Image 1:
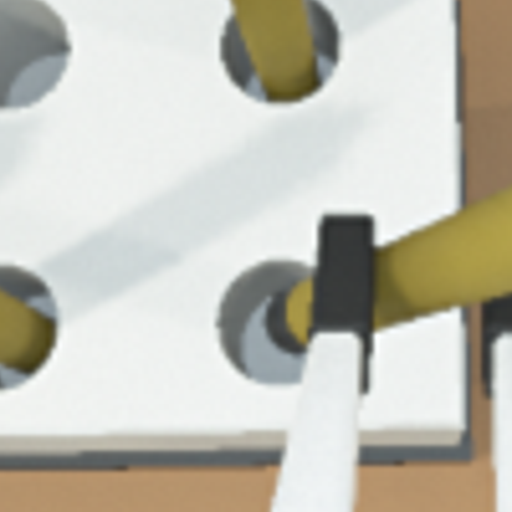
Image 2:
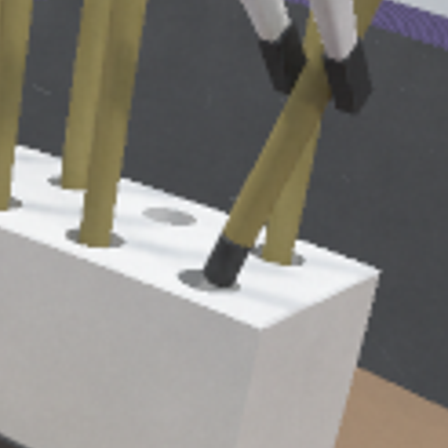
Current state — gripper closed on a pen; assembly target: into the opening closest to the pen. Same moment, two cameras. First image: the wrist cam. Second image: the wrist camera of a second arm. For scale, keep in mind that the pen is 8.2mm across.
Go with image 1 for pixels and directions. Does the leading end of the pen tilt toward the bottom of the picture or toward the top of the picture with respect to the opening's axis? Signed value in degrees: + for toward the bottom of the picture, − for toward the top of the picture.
-1
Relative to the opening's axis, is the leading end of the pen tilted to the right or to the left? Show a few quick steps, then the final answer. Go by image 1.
Leading end at (295, 321)
50 mm back along its center line: (409, 278)
If it were straight, that would be at (262, 270)
The difference has a component of 145.8 px to the right
At about 10.18 px/mm, that's 145.8 / 10.18 = 14.3 mm
Its rear end leans asin(14.3 / 50) = 17° that way, so its leading end points to the left
Answer: Left
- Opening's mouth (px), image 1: (279, 322)
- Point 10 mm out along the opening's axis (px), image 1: (273, 313)
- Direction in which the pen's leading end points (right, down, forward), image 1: [-0.28, 0.29, 0.92]
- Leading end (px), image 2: (216, 280)
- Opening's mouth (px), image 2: (208, 281)
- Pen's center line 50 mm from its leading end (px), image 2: (307, 102)
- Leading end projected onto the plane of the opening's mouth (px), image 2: (215, 283)
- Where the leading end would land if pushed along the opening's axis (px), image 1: (296, 322)
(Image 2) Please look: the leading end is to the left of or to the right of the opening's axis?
Right
